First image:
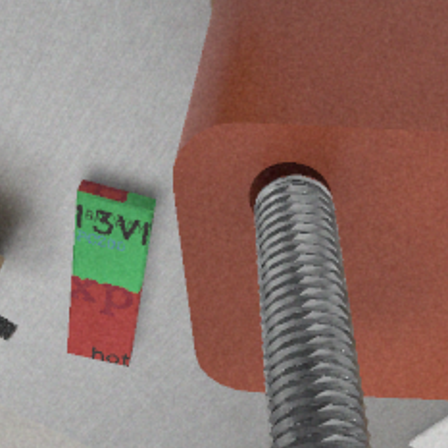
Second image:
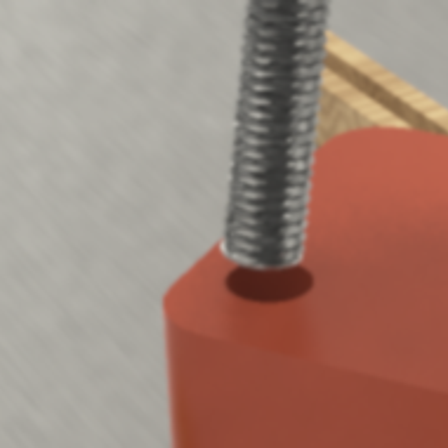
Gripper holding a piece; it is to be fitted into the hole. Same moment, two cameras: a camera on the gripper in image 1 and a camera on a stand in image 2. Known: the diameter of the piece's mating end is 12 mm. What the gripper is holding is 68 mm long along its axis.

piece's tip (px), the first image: (293, 206)
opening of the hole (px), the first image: (290, 199)
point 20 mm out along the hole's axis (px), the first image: (284, 289)
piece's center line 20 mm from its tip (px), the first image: (304, 309)
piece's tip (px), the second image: (261, 254)
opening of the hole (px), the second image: (269, 281)
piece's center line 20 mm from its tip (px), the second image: (275, 120)
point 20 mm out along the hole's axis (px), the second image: (265, 151)
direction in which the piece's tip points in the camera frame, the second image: [-0.15, 0.82, 0.56]
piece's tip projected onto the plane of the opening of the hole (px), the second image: (262, 277)
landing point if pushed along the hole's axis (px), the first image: (294, 191)
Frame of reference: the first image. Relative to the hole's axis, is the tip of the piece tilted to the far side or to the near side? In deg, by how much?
4.7° to the near side
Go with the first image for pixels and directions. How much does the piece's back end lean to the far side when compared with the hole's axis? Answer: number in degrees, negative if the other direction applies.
+4.7
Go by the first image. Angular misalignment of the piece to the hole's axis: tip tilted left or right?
left
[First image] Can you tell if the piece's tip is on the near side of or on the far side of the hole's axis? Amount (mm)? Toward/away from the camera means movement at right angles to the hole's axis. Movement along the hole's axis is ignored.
1.5 mm to the near side
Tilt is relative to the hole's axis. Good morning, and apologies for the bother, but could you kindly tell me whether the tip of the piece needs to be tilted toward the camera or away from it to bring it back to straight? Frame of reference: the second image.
Away
